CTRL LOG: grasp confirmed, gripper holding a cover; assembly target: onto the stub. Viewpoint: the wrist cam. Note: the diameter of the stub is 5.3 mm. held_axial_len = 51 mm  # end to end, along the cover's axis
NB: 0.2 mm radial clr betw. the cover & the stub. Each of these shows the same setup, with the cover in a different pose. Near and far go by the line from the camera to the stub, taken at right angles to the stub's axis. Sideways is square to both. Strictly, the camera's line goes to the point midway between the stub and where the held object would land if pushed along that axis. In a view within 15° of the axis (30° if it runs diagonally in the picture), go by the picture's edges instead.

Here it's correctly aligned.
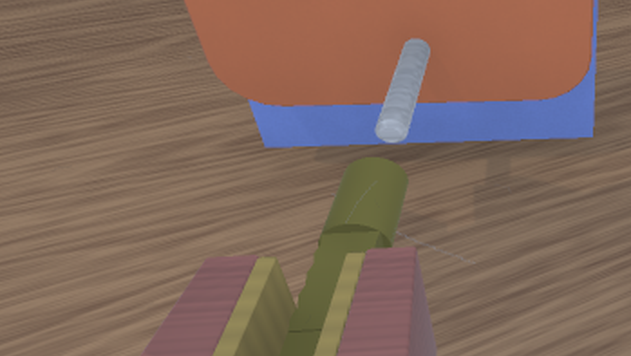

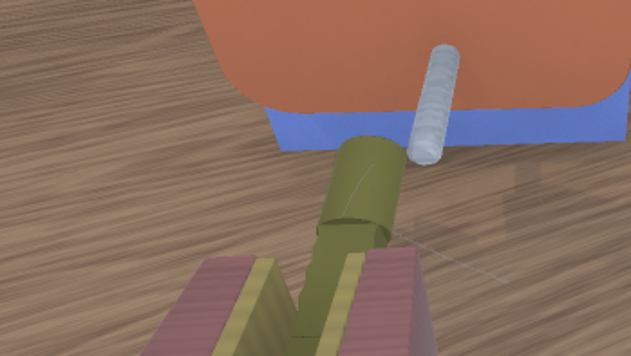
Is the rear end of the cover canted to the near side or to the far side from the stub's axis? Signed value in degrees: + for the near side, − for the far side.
-10.9
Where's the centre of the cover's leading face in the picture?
(373, 152)

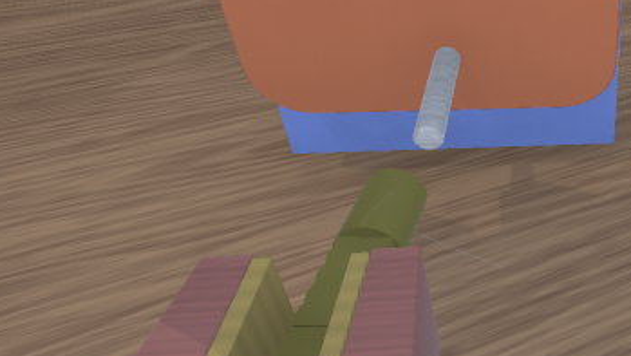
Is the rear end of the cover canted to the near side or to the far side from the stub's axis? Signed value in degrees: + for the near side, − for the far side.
4.2
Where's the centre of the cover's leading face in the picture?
(396, 191)

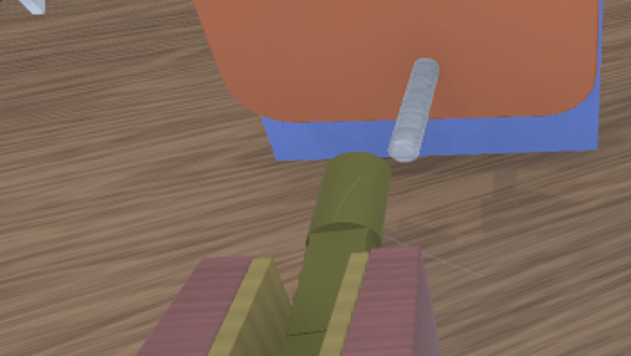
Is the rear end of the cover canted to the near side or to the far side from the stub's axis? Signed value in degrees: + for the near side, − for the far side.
-2.0
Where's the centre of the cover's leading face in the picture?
(358, 171)

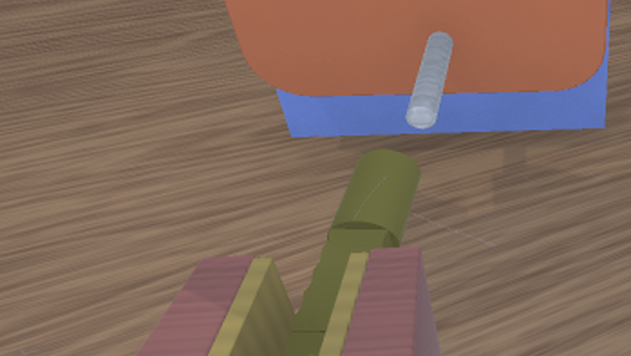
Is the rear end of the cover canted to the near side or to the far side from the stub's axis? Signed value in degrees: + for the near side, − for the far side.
-5.7
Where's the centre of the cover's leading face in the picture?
(389, 169)

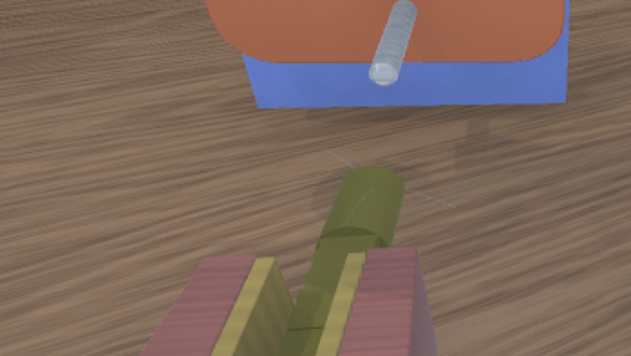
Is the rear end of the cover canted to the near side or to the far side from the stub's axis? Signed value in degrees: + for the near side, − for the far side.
3.5
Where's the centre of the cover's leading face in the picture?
(373, 188)

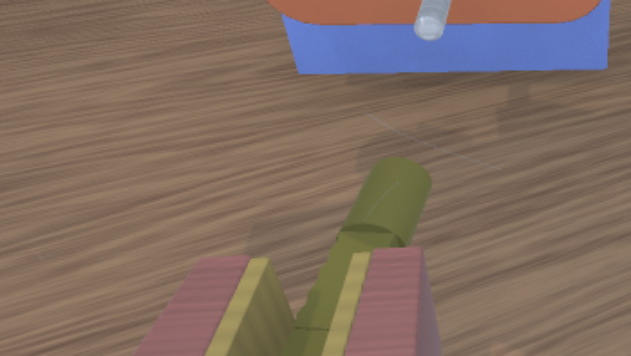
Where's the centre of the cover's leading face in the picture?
(401, 178)

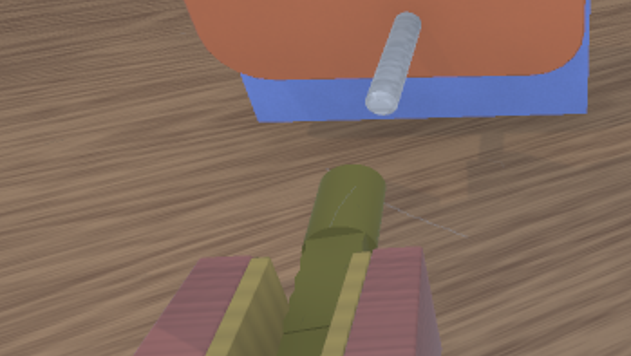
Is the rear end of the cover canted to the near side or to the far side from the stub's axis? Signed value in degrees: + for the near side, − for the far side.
7.0
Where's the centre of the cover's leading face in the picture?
(353, 186)
